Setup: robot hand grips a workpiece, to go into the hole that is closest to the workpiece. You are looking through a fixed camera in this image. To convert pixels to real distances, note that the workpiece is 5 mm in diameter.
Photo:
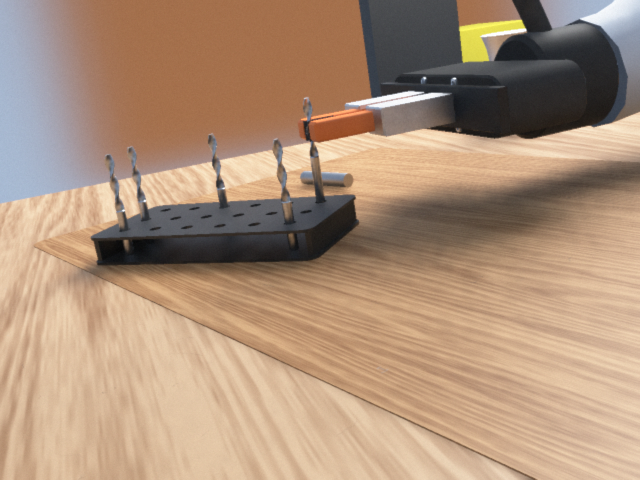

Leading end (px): [320, 201]
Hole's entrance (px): [320, 201]
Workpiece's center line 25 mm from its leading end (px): [314, 157]
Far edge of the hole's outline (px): [320, 200]
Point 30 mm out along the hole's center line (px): [312, 148]
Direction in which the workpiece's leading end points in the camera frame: [0.13, 0.94, 0.31]

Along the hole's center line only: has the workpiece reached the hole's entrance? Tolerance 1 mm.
Yes
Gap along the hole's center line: 0.2 mm
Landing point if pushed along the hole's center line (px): [320, 201]
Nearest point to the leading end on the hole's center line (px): [320, 201]

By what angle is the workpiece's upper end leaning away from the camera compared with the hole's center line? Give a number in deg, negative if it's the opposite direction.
-3

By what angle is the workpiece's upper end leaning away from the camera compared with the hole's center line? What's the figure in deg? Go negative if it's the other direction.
-3

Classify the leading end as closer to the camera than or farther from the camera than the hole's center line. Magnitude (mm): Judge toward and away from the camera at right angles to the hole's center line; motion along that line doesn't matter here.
Can't tell exactly from this view: somewhere between 9.0 mm closer and 2.0 mm farther. A closer look or another angle would help.
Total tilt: 3 degrees
